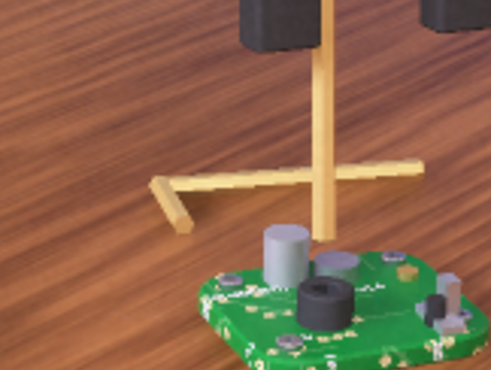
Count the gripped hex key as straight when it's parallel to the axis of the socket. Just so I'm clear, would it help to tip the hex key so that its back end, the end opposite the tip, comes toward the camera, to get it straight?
Yes

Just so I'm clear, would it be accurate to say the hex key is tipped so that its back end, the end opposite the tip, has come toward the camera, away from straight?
No

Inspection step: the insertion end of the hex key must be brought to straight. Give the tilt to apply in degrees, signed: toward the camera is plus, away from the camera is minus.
-6°

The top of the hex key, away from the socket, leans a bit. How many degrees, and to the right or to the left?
2° to the left

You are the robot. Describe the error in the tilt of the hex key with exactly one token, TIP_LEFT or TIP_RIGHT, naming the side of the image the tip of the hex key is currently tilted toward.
TIP_RIGHT

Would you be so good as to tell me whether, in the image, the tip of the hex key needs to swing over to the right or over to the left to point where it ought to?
It needs to swing 2° over to the left.
